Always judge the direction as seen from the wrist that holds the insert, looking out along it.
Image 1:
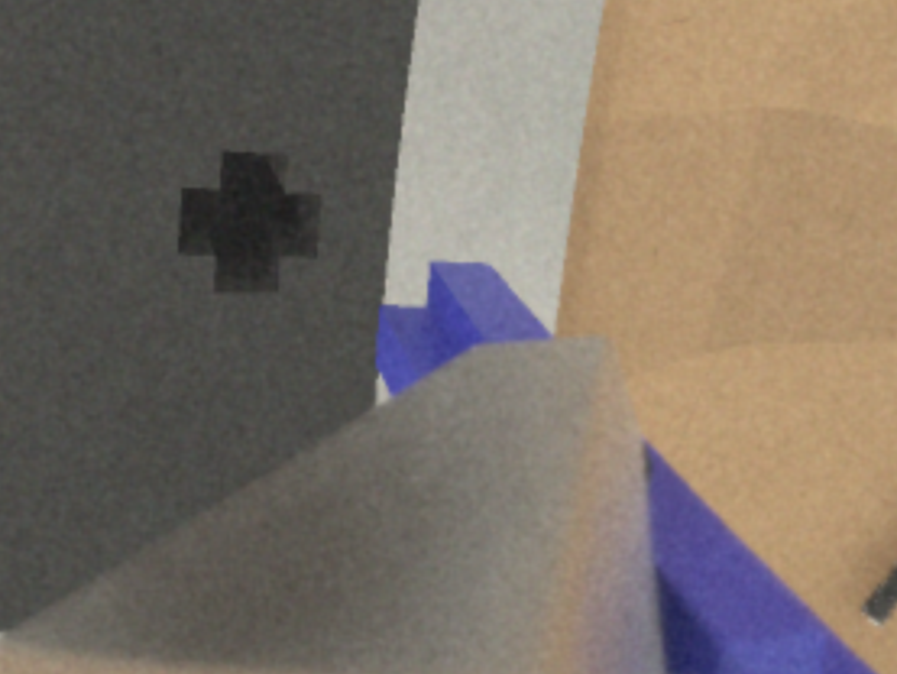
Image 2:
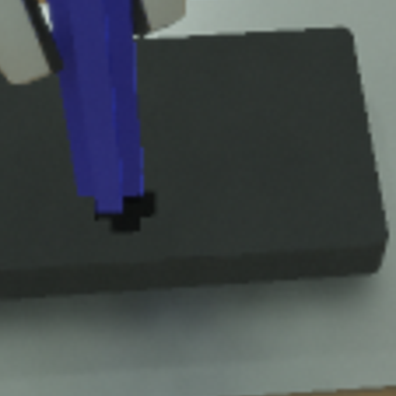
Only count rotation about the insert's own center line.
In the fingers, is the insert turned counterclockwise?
no

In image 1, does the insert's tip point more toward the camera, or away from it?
away

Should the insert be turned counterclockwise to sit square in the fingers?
yes
